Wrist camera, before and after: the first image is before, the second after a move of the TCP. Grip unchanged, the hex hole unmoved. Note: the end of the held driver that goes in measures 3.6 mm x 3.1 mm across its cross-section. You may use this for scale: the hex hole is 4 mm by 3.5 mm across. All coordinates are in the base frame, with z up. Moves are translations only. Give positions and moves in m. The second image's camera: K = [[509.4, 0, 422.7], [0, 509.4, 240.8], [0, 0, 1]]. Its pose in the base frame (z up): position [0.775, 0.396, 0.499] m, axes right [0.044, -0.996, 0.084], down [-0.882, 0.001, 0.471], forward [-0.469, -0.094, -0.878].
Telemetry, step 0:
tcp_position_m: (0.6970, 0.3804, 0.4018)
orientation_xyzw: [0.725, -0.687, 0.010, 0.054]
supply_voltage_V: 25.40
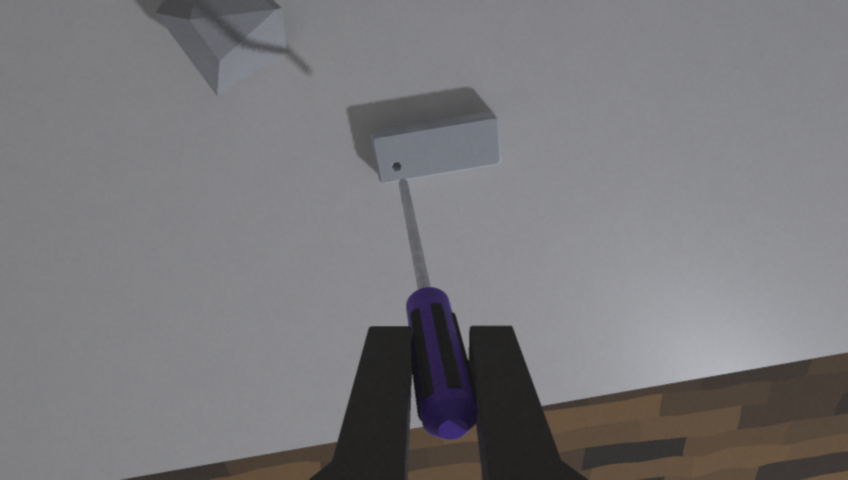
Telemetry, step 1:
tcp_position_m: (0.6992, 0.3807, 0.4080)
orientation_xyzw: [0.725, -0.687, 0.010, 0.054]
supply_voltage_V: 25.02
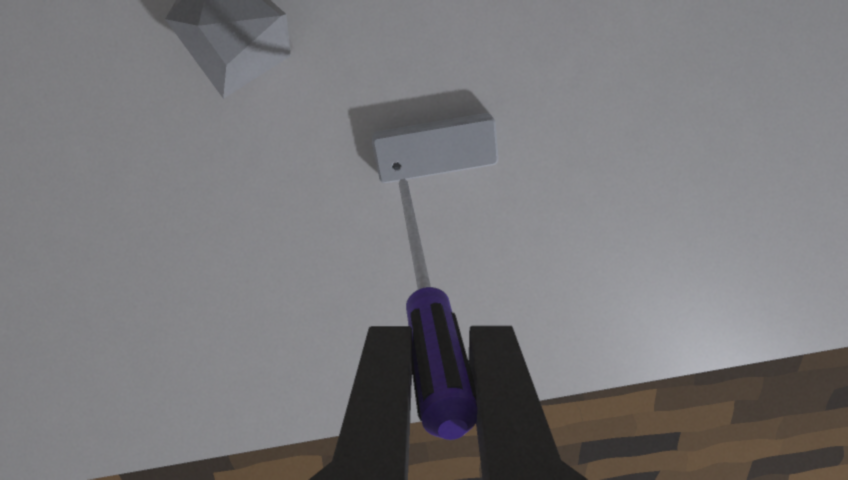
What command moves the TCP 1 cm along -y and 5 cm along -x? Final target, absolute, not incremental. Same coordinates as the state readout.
(0.6492, 0.3707, 0.4080)
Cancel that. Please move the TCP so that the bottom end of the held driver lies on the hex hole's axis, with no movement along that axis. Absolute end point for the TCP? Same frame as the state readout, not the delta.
(0.6968, 0.3823, 0.4080)
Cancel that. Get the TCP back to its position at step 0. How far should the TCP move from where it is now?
(-0.0022, -0.0003, -0.0062)
